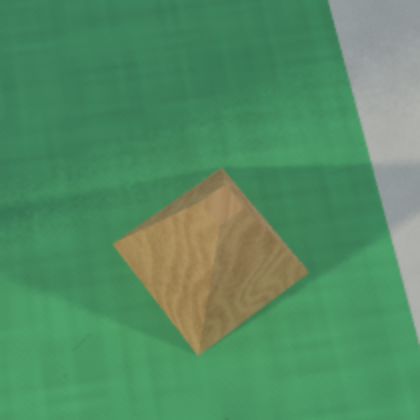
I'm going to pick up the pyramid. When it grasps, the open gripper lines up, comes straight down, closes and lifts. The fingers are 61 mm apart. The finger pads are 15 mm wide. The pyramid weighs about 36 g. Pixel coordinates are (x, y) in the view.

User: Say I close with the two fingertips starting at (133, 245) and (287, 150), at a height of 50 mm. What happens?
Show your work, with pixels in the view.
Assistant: Way in: clear.
The fingers overlap it by 6 mm from their tips.
Width at the pads: 14 mm
Once gripped, the pads press on it about 20° from head-on.
Weight: about 36 g
Center of mass: (213, 243), 3 mm horizontally from the middle of where it's gripped
The pads can hold that.
Answer: It's held firmly, and lifts cleanly.
